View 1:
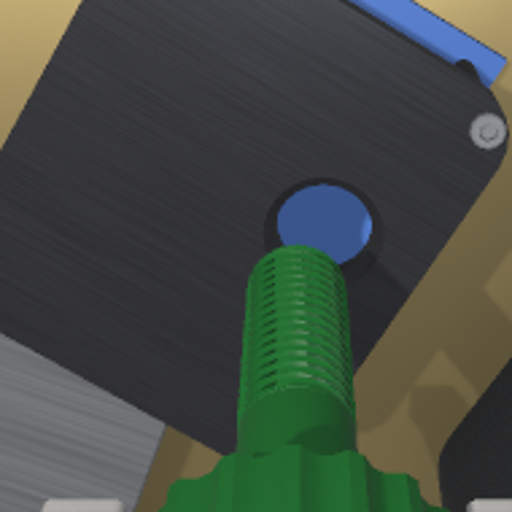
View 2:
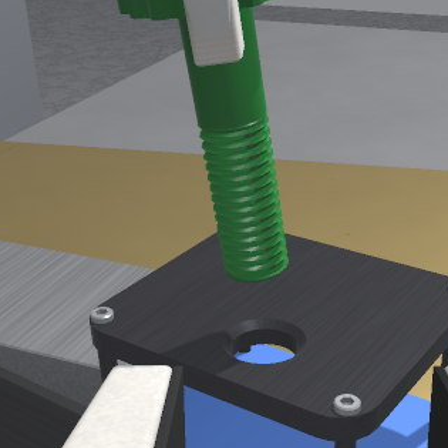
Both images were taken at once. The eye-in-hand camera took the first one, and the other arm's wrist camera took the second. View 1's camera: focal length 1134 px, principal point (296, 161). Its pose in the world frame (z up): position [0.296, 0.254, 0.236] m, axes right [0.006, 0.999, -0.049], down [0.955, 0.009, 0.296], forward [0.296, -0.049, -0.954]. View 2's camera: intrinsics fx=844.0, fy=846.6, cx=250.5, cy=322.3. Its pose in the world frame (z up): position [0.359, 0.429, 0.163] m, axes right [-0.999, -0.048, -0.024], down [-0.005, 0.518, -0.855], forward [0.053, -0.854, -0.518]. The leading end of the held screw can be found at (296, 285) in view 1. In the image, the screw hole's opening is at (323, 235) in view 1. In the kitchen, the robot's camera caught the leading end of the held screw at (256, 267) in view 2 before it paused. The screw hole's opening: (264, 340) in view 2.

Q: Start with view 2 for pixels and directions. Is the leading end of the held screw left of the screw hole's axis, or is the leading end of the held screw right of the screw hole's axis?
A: Left
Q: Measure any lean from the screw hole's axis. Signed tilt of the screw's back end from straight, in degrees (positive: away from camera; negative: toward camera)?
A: -2°
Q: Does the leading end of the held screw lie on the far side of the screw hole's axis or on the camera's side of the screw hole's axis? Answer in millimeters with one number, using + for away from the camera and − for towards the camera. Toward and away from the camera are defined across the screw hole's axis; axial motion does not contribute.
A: +3.9
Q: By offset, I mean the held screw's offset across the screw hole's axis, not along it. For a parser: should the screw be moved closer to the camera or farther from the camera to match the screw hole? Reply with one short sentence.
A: It should be moved closer to the camera.
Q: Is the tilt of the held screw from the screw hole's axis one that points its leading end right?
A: Yes
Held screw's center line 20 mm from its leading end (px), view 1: (296, 355)
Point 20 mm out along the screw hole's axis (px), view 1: (320, 280)
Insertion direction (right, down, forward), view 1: [0.05, -0.30, 0.95]
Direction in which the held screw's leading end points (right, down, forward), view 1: [0.00, -0.41, 0.91]
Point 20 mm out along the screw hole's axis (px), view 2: (262, 269)
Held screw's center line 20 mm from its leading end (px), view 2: (244, 192)
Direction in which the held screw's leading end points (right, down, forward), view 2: [0.15, 0.82, 0.55]
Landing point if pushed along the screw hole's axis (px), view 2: (258, 332)
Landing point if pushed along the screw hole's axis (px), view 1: (302, 243)
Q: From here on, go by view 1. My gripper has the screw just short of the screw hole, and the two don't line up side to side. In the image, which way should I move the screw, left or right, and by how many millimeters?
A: Right, 3.6 mm
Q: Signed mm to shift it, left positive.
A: -3.6 mm
